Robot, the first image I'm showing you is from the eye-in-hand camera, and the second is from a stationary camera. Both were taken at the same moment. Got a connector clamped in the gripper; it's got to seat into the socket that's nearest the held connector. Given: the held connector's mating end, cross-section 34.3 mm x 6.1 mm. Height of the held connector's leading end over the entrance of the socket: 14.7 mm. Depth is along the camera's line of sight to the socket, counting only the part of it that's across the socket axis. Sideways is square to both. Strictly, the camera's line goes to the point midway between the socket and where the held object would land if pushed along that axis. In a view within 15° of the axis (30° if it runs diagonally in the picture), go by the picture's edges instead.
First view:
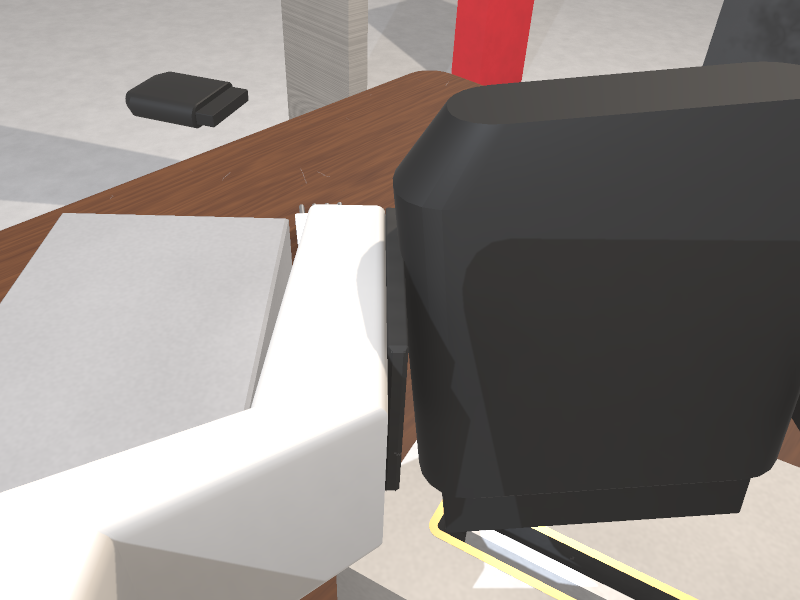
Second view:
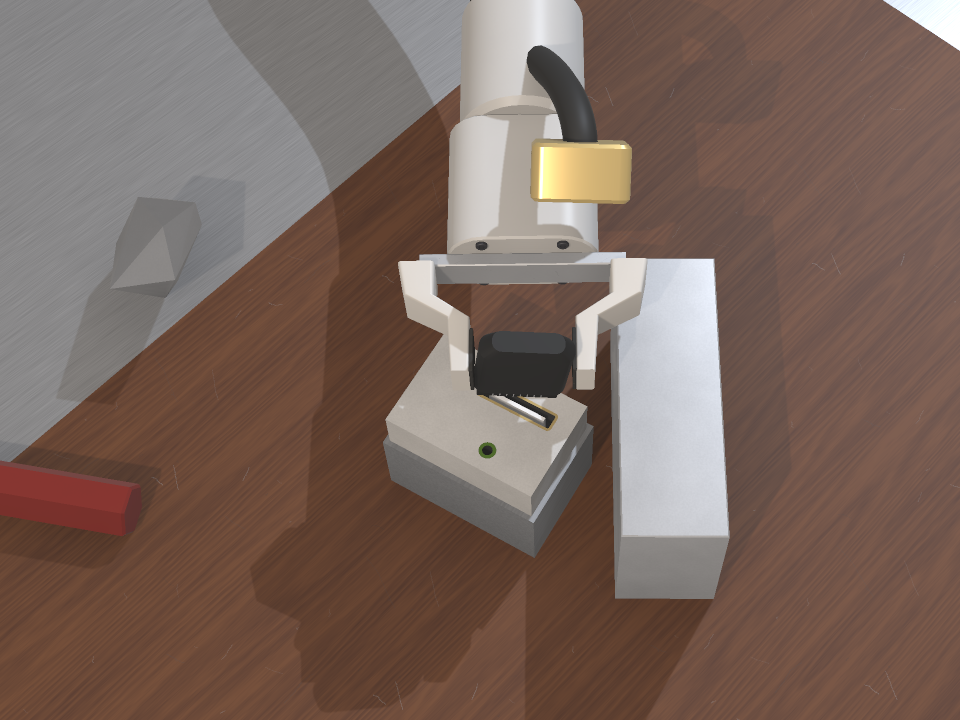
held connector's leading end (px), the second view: [516, 390]
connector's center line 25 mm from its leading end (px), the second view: [522, 367]
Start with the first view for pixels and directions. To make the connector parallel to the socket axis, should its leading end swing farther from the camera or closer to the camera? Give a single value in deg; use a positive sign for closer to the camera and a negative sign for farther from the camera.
-0.6
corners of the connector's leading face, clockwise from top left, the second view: [476, 381], [556, 385], [556, 398], [476, 395]
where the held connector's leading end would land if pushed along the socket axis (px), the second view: [517, 405]
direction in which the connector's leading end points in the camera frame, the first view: [0.08, 0.82, 0.57]
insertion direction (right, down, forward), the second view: [0.04, 0.47, 0.88]
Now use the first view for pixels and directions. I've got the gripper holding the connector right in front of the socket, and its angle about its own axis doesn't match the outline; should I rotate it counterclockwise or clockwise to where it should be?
Rotate it 30.3° clockwise.
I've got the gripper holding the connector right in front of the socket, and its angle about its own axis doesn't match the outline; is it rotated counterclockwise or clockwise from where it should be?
It's rotated 30.3° counterclockwise from where it should be.
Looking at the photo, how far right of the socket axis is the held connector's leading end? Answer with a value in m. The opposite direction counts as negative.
0.000
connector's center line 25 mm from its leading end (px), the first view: [605, 341]
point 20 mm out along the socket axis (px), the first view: [597, 478]
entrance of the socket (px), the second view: [517, 404]
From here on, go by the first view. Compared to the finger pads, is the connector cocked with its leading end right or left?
right
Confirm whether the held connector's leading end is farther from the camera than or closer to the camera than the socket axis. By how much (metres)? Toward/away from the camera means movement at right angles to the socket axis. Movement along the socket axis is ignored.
0.000 m
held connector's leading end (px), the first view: [585, 502]
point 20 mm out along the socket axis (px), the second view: [516, 383]
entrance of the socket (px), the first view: [563, 567]
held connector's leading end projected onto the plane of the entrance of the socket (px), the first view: [562, 565]
